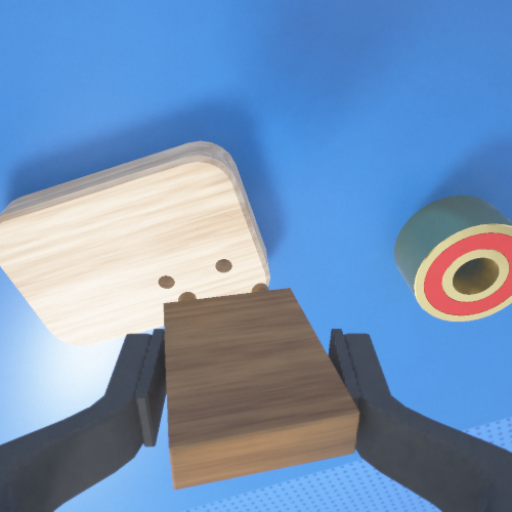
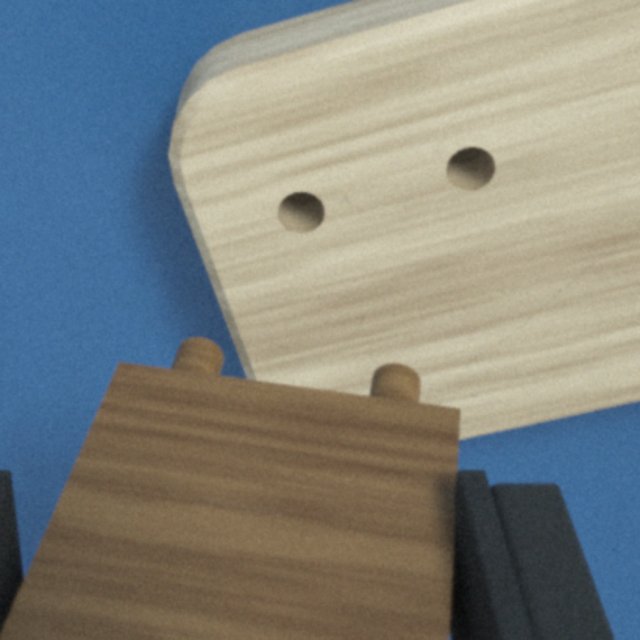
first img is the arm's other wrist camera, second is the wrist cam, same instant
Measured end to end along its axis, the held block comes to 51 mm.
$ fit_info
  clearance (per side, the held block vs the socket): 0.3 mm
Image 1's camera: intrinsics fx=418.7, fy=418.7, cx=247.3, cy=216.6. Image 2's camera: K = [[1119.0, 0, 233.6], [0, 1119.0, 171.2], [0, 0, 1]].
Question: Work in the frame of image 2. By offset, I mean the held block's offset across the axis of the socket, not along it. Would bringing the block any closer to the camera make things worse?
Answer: No
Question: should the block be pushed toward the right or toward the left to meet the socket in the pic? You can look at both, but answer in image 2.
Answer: toward the right
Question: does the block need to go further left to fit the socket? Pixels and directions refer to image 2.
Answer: no
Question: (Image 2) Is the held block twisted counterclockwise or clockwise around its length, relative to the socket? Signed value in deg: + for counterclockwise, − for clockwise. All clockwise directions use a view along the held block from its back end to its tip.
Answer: -18
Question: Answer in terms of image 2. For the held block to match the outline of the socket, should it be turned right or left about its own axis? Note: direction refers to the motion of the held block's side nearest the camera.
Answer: left
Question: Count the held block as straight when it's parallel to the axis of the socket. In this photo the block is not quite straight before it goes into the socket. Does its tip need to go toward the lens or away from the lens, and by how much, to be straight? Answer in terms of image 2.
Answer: Away from the lens, 6°
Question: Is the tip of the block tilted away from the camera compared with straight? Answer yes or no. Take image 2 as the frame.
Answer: no
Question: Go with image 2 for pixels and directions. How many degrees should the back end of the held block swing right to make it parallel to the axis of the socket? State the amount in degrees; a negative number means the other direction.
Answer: 10
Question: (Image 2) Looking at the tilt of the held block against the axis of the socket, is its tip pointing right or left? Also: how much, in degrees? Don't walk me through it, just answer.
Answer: right, 10°
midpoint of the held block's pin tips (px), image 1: [224, 293]
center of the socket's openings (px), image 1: [194, 274]
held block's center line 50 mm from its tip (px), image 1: [267, 447]
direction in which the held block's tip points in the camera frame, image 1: [-0.20, -0.38, 0.90]
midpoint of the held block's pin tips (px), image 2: [298, 364]
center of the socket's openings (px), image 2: [384, 191]
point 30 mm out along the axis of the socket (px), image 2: [409, 330]
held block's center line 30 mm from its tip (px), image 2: [242, 602]
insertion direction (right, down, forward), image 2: [0.04, -0.43, 0.90]
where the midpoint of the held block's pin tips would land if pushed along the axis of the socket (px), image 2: [296, 259]
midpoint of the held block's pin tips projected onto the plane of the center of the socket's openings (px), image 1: [224, 250]
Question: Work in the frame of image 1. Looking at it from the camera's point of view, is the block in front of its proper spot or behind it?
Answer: front
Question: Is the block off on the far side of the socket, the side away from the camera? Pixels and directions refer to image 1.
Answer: No
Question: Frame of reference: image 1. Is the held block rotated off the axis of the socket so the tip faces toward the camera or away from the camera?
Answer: away
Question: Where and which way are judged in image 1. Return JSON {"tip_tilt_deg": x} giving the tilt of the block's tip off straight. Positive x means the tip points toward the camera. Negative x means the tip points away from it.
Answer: {"tip_tilt_deg": -8}
